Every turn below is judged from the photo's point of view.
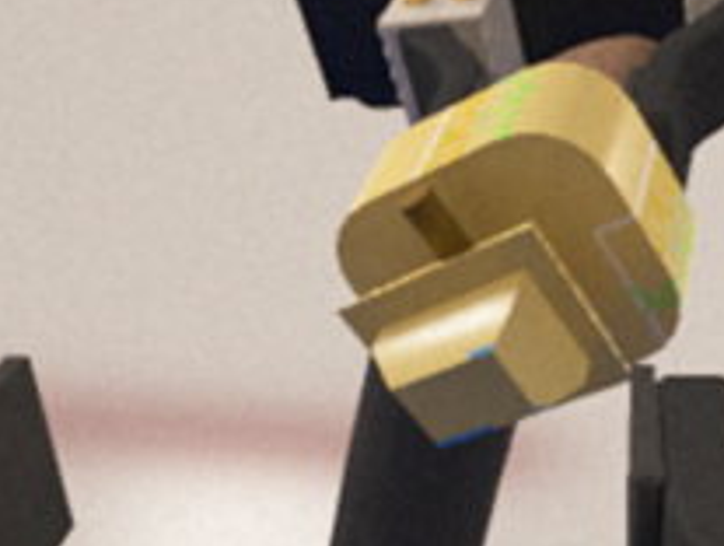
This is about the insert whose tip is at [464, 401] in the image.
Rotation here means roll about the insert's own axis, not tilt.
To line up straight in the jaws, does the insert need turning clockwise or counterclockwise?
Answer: Clockwise
